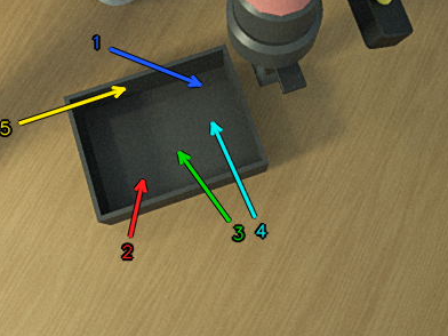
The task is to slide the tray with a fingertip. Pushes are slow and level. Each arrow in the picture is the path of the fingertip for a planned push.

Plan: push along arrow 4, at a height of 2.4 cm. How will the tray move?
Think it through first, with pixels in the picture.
The push goes from (254, 216) to (212, 123).
In the picture, it goes mostly up.
The center of mass is at (168, 136).
The push's line passes right of the center of mass.
Pushing up, right of the center of mass, turns it counterclockwise.
Answer: It slides, and turns counterclockwise by about 30° (seen from above).
